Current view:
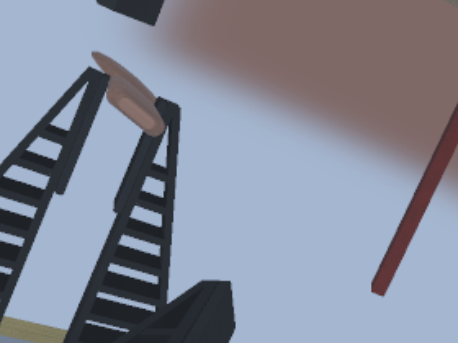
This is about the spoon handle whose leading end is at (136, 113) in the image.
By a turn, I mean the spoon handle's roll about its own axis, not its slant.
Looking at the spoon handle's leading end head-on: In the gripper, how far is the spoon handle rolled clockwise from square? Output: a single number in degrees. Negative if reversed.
19
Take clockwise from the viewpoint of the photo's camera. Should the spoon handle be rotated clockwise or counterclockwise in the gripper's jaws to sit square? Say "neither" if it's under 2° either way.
Counterclockwise
